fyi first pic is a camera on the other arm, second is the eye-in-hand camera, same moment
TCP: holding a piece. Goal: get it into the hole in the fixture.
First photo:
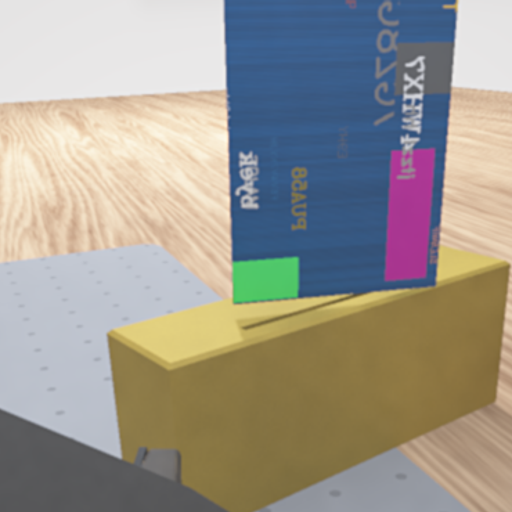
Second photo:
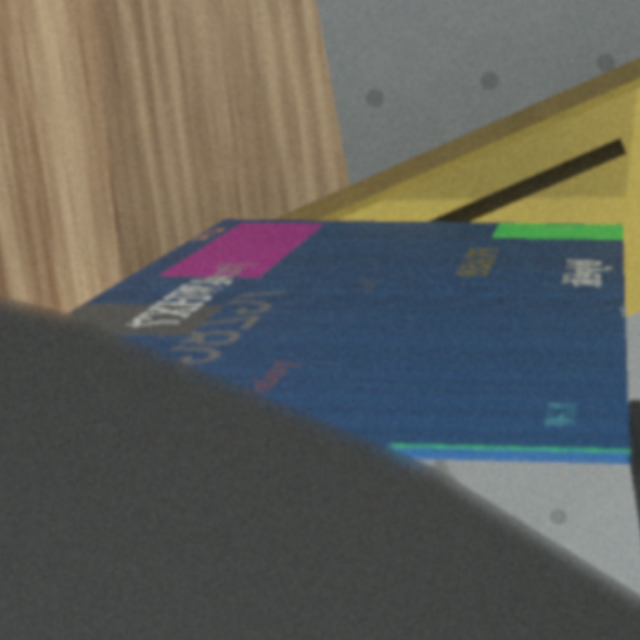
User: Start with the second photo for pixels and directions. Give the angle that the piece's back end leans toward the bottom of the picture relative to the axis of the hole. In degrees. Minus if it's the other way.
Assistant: 1

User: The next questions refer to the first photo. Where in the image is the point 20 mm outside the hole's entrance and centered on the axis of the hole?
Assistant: (330, 225)

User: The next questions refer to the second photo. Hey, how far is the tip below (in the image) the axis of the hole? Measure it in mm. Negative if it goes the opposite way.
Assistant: -0.7

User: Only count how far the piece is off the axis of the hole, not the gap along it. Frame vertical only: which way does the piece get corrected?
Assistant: Toward the bottom

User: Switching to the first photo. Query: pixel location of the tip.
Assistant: (336, 295)

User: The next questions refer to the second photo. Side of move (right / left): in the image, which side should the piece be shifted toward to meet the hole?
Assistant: Right

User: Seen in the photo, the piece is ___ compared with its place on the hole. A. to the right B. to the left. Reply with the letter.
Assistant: B

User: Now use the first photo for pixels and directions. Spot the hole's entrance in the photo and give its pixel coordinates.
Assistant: (330, 303)

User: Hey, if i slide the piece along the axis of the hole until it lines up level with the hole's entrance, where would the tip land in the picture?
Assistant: (336, 303)

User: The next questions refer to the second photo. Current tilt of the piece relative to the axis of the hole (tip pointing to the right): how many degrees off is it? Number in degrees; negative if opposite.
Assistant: 1

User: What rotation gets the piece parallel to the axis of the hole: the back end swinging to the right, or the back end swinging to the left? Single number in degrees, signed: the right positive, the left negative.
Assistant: 1

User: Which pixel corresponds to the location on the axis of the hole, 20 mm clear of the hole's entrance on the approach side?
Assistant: (416, 255)

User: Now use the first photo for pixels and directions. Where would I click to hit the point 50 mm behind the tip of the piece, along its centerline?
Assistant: (342, 86)

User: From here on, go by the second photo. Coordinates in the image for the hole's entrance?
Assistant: (436, 226)

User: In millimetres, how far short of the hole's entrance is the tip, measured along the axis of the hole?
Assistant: 2.2 mm

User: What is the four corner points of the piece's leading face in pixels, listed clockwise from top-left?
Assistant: (235, 218), (613, 223), (612, 230), (235, 225)

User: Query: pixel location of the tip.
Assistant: (422, 224)

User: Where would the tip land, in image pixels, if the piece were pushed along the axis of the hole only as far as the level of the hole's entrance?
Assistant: (424, 221)

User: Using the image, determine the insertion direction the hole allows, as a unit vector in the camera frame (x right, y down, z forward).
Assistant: [0.04, -0.21, 0.98]

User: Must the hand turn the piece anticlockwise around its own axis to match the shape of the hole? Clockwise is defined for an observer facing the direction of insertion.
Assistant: Yes
